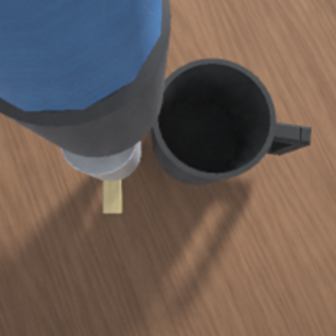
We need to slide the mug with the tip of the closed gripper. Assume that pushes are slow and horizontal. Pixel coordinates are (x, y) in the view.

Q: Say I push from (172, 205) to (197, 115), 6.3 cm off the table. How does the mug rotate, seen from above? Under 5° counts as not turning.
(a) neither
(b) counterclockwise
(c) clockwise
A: c
